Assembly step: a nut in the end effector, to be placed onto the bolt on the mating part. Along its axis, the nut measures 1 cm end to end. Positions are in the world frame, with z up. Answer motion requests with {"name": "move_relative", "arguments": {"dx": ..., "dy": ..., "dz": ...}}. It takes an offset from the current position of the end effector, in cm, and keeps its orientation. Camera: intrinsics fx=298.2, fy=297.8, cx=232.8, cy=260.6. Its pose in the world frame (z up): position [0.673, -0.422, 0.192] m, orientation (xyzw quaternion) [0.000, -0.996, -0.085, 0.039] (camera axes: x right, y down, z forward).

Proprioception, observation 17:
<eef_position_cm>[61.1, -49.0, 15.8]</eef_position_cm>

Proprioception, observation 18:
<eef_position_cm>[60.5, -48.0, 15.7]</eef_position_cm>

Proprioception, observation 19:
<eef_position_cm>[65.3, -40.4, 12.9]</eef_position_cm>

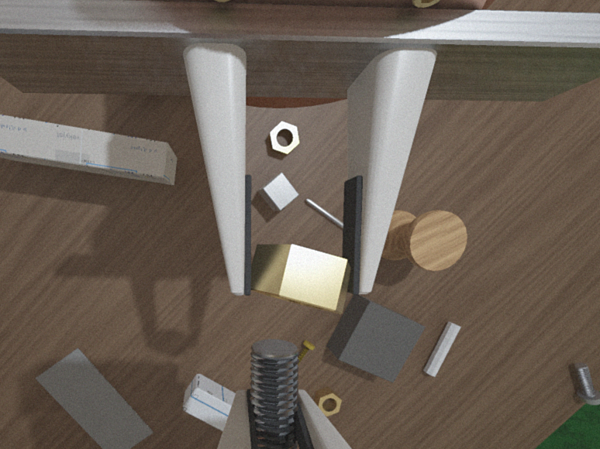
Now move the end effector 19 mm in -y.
{"name": "move_relative", "arguments": {"dx": 0.0, "dy": -1.9, "dz": 0.0}}
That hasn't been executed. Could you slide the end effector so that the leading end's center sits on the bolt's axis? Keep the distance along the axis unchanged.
{"name": "move_relative", "arguments": {"dx": 0.3, "dy": 0.1, "dz": -0.7}}
